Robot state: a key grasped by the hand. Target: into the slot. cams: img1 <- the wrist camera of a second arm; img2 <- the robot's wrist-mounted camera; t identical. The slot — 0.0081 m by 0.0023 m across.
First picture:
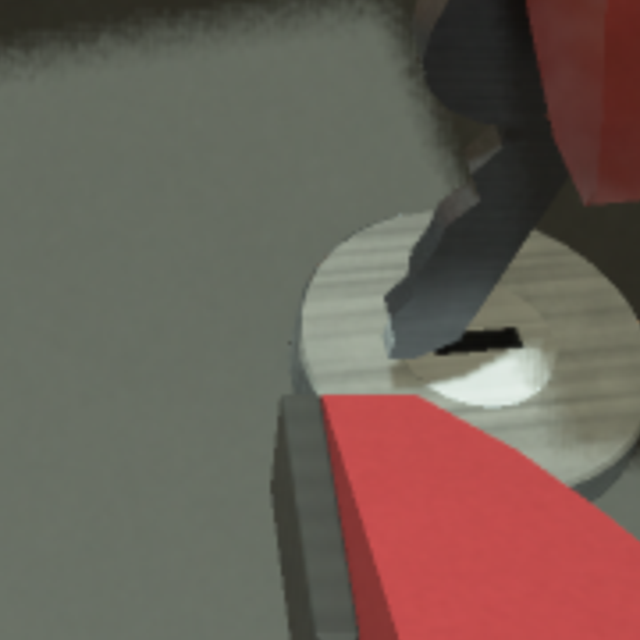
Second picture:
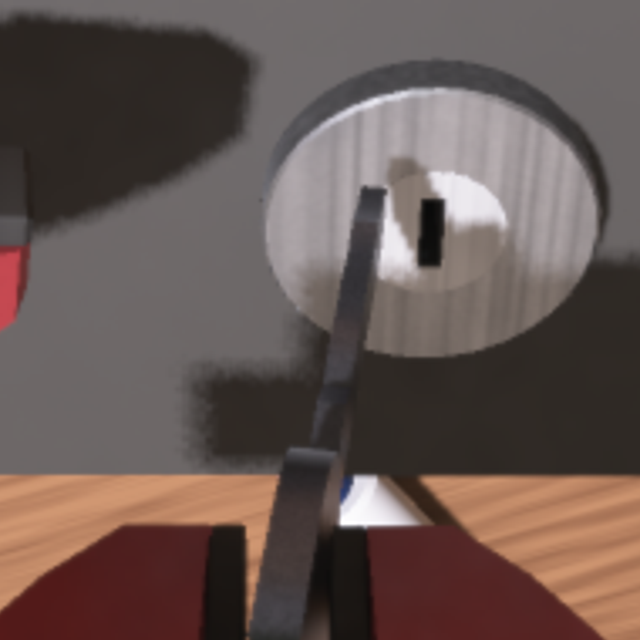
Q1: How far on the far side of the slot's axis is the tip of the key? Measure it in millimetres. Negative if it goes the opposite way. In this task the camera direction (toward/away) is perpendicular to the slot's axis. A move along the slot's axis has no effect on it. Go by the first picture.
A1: -9.9
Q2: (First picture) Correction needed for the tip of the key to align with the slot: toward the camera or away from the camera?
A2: away
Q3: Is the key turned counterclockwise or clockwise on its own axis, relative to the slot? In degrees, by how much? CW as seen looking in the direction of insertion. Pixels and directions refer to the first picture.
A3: 0°
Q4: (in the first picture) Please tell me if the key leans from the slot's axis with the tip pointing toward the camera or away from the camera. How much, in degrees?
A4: away, 4°
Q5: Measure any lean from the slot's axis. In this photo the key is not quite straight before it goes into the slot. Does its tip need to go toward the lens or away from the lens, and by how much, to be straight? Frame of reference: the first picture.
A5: Toward the lens, 4°
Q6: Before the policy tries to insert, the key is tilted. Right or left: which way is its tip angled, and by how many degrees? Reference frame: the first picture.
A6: Left, 10 degrees
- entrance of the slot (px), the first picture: (475, 341)
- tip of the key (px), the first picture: (398, 347)
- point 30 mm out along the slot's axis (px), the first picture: (552, 95)
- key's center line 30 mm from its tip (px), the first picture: (535, 130)
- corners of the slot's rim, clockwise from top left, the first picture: (427, 335), (516, 327), (524, 348), (435, 356)
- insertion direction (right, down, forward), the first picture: [-0.05, 0.72, 0.69]
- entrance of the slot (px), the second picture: (431, 233)
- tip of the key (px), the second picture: (373, 197)
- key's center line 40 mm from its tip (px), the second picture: (303, 590)
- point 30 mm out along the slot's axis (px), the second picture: (453, 466)
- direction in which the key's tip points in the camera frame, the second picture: [0.14, -0.69, 0.71]
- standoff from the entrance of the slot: 8.0 mm
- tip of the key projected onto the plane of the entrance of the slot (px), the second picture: (370, 143)
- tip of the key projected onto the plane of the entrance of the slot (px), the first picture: (382, 407)
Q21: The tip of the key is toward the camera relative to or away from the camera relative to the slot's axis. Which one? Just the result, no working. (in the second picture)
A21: toward
